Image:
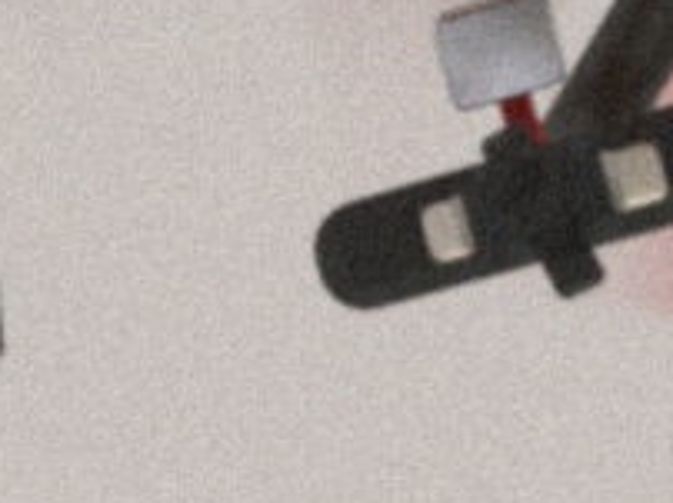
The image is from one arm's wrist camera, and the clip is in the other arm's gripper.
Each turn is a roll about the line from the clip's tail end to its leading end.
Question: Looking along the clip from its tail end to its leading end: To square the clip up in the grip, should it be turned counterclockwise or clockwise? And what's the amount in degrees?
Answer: Counterclockwise, 12°
